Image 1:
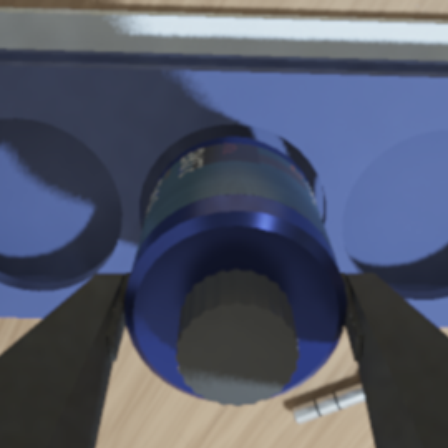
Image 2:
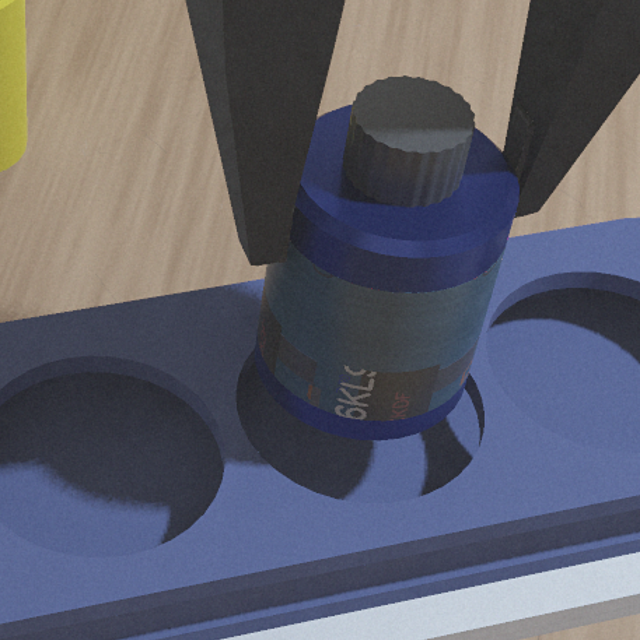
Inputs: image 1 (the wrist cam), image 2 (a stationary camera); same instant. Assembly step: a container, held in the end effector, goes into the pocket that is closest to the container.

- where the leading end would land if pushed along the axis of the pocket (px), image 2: (353, 390)
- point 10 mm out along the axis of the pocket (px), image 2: (367, 370)
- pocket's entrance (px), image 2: (360, 403)
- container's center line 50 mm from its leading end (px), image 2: (400, 173)
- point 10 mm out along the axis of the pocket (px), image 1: (232, 231)
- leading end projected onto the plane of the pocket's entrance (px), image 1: (232, 204)
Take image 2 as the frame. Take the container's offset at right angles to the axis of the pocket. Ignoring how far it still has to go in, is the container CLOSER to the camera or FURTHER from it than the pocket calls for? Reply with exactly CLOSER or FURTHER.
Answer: FURTHER
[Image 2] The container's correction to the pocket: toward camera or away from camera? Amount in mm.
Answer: Toward camera, 2.9 mm.
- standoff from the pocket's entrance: 7.4 mm
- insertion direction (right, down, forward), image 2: [-0.03, 0.64, 0.77]
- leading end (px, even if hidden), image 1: (232, 215)
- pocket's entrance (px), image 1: (232, 215)
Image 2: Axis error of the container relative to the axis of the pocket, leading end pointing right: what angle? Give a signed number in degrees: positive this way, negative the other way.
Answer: 0
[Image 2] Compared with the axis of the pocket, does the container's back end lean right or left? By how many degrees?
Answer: 0°
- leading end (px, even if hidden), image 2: (358, 367)
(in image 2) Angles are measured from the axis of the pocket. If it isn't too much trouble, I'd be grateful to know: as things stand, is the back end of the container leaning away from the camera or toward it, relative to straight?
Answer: Away
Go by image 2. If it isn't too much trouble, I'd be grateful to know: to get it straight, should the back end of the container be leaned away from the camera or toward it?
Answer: Toward
